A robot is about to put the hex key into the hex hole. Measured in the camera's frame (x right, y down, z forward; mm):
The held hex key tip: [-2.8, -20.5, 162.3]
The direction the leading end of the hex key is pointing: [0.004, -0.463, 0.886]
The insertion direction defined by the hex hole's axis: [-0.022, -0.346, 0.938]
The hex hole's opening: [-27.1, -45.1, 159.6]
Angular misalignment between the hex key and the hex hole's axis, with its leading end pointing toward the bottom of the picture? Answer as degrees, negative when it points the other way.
-7

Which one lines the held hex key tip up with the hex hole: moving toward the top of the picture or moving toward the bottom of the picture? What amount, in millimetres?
up, 24.0 mm

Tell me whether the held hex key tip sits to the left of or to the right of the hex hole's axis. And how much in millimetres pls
right, 24.2 mm

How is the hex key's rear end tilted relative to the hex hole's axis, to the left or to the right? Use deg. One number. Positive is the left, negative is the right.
1
